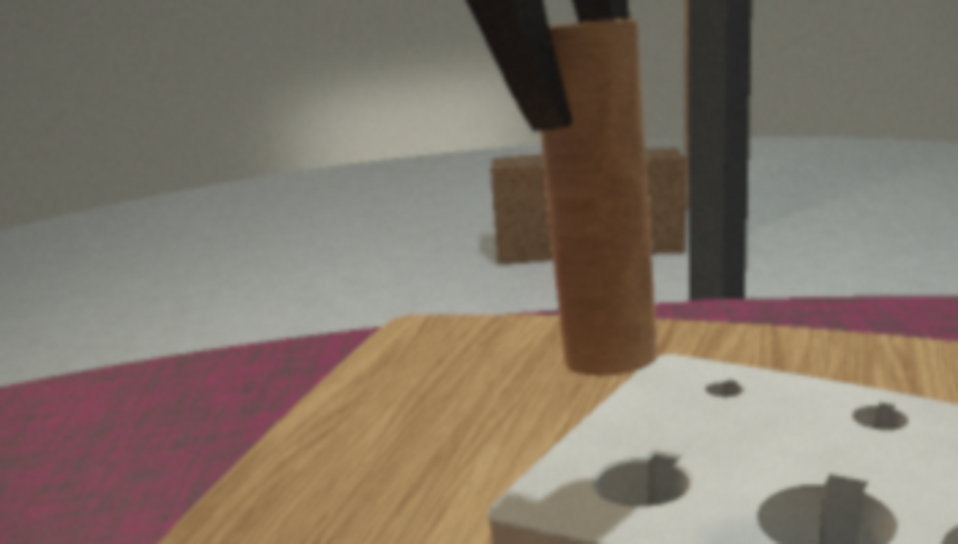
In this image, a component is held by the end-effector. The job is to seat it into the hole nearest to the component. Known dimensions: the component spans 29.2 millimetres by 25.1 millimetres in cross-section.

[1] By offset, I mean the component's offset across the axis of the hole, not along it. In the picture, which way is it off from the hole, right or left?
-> left
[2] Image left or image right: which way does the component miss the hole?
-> Image left
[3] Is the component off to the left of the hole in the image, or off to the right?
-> It's off to the left.
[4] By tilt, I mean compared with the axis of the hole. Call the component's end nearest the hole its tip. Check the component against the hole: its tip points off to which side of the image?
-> Right
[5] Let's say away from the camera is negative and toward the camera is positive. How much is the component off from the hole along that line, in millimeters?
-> -3 mm
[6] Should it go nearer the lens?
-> Yes
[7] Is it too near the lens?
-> No
